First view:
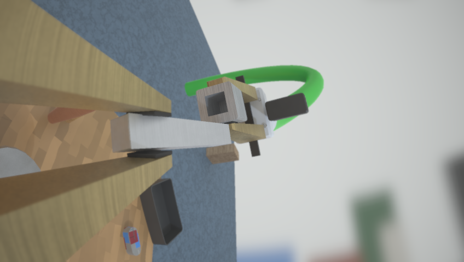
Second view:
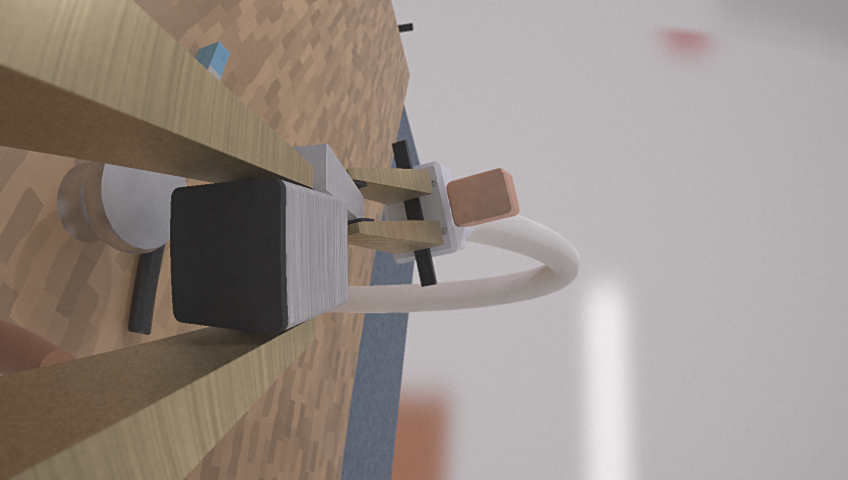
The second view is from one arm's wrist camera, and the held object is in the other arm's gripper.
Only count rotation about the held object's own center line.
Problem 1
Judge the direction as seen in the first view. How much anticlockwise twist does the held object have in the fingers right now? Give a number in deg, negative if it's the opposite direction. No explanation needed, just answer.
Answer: 10
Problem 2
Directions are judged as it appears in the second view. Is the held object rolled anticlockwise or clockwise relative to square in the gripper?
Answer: clockwise
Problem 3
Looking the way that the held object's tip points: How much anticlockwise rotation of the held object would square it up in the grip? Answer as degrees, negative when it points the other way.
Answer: -10
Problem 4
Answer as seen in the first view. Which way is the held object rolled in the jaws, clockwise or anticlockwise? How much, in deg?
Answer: 10° anticlockwise
